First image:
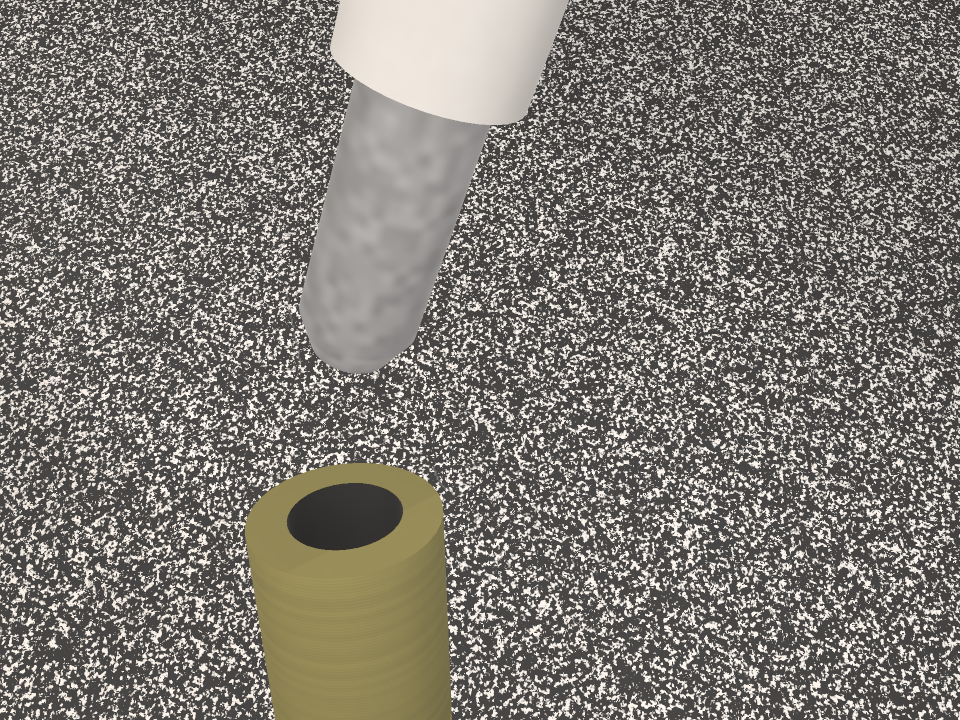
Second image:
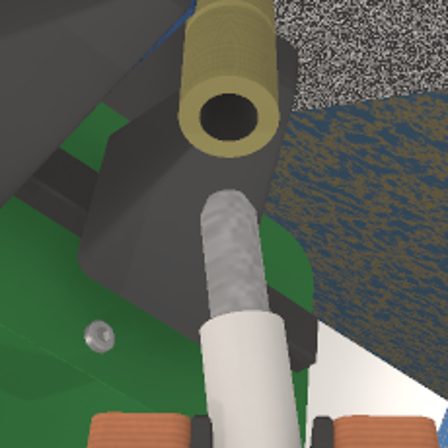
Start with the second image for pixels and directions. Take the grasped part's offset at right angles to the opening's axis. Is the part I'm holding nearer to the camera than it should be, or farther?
It's farther than it should be.
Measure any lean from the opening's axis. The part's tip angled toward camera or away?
toward
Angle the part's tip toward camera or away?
away
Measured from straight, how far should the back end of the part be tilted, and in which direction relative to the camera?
22°, toward the camera
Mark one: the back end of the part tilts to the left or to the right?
right
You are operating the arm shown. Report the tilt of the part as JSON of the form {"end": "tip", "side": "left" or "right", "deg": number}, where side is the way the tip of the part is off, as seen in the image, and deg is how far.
{"end": "tip", "side": "left", "deg": 7}
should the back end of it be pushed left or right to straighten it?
left
